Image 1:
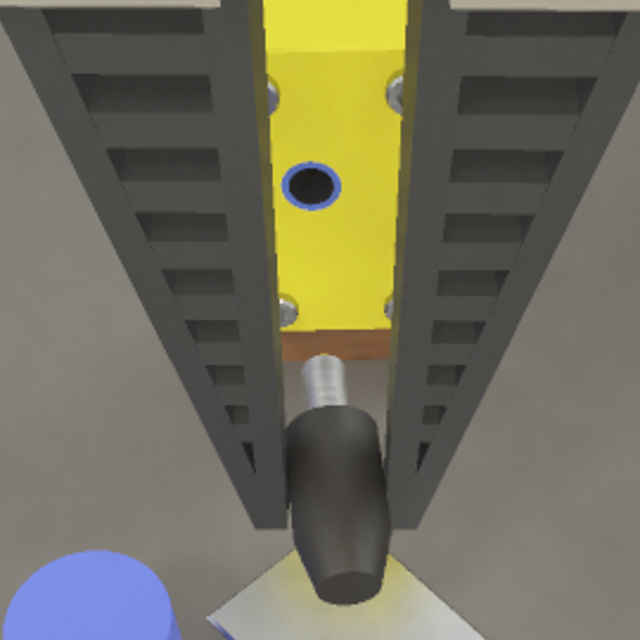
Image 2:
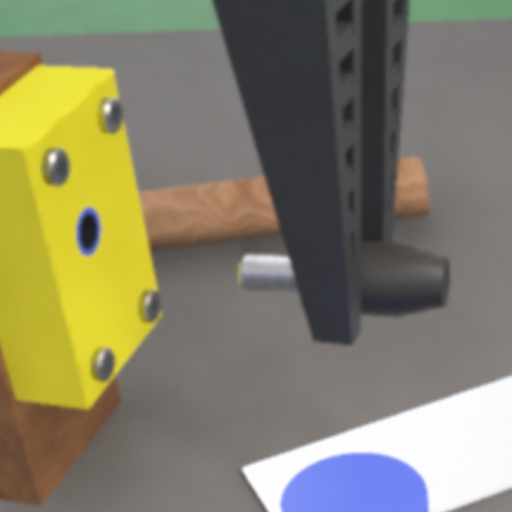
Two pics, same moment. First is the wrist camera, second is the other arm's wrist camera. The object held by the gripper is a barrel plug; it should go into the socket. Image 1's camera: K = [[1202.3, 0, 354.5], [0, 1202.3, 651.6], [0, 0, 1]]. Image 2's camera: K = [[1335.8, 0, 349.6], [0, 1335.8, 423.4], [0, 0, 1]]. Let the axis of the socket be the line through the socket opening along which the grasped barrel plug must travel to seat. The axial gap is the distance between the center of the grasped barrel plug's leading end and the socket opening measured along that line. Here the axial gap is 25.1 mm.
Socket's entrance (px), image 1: (311, 186)
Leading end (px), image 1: (322, 365)
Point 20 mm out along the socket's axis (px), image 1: (310, 300)
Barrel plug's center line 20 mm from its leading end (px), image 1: (338, 496)
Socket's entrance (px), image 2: (88, 231)
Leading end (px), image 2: (241, 272)
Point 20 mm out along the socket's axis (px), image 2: (202, 241)
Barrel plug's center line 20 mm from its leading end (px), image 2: (365, 278)
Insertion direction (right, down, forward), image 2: [-0.95, -0.12, 0.30]
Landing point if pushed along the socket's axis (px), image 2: (99, 259)
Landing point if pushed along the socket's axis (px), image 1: (323, 221)
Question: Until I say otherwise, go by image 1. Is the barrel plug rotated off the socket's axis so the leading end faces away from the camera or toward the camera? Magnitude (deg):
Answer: 0.3° toward
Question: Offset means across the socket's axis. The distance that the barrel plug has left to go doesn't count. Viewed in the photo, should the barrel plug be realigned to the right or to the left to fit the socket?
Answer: Left
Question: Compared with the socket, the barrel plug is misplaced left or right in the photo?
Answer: Right
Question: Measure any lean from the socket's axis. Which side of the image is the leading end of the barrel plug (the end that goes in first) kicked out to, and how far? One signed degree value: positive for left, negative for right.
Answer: 5.5°
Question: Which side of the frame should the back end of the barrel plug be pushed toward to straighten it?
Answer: Left
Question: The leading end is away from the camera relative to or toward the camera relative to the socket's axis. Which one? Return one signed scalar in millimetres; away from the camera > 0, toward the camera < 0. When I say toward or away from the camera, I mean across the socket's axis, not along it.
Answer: +6
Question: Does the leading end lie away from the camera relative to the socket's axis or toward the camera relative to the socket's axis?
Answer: Away
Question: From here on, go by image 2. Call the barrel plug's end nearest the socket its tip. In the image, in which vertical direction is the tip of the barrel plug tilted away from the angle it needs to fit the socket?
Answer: Down
